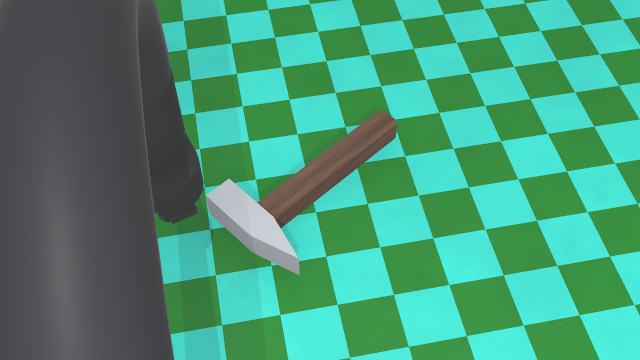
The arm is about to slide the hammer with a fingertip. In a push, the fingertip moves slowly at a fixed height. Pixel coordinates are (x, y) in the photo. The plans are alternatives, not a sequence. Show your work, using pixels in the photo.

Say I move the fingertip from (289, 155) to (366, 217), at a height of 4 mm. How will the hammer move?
Center of mass: (257, 218)
Looking along the push, its line passes 66 mm left of the center of mass.
Pushing on the left turns it clockwise.
Answer: It slides, and turns clockwise by about 50° (seen from above).

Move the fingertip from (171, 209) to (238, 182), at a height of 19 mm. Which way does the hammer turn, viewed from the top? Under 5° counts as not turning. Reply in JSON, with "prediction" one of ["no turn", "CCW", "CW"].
Center of mass: (257, 218)
Looking along the push, its line passes 35 mm left of the center of mass.
Pushing on the left turns it clockwise.
Answer: {"prediction": "CW"}

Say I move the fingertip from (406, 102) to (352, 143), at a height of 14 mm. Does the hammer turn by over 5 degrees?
Center of mass: (257, 218)
The line of the push goes through the center of mass.
That leaves almost no lever to turn it.
Answer: No
